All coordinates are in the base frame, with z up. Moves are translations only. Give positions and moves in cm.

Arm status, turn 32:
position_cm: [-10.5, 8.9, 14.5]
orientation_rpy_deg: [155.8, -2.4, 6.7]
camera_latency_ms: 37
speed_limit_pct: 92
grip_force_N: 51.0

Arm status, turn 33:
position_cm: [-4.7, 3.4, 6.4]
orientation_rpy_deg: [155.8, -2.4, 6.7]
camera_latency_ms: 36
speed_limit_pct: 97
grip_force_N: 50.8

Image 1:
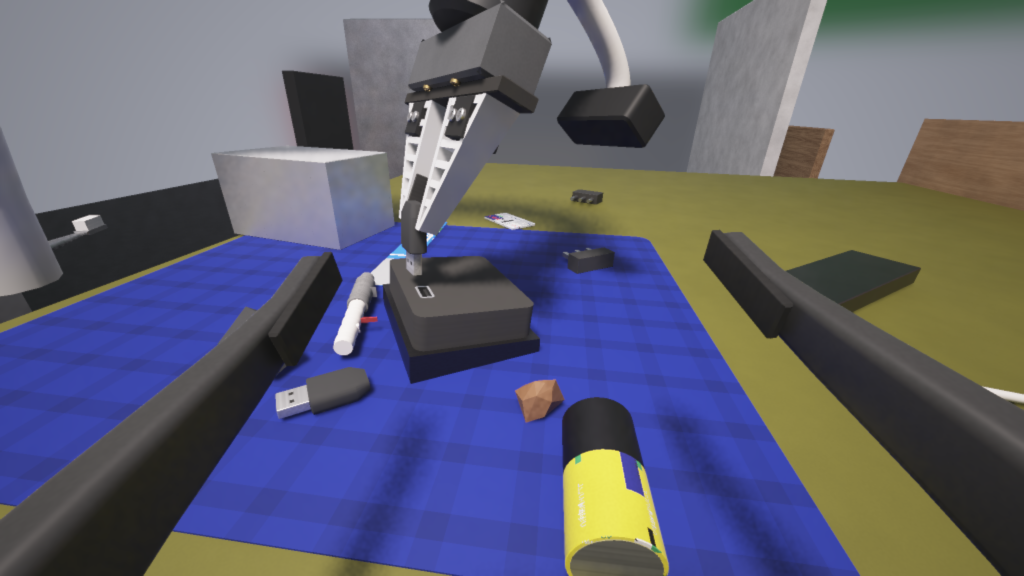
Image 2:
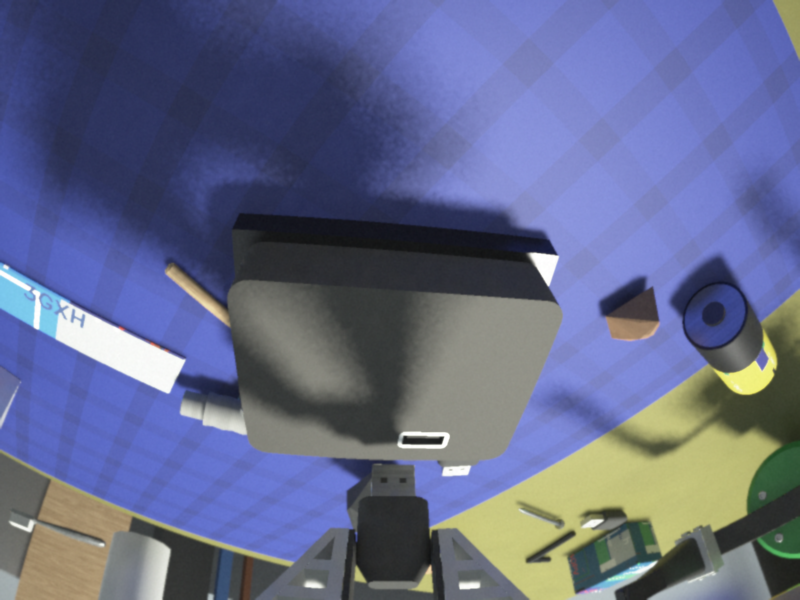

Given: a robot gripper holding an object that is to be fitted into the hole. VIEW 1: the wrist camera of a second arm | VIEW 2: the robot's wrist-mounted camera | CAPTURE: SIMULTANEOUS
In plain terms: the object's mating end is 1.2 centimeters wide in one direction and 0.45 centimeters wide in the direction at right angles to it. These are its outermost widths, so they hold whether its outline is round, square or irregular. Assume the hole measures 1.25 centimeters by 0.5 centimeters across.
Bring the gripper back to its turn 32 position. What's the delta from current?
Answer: [-5.8, 5.5, 8.1]
